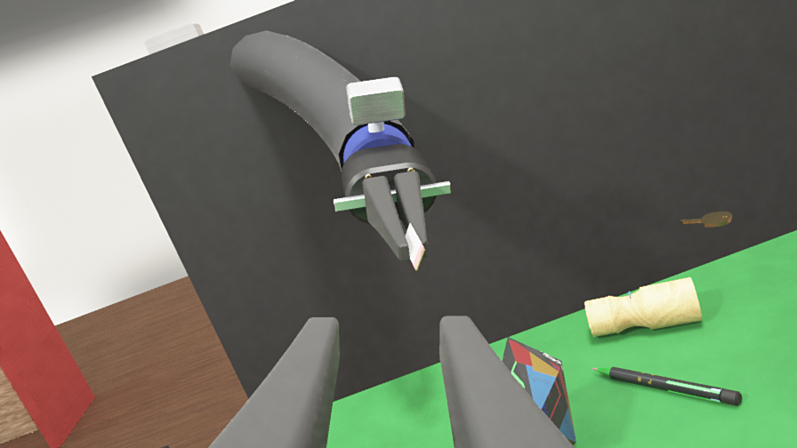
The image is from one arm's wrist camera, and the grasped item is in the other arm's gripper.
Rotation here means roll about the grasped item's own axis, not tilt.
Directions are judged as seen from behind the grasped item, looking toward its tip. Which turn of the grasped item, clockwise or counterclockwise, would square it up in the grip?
clockwise
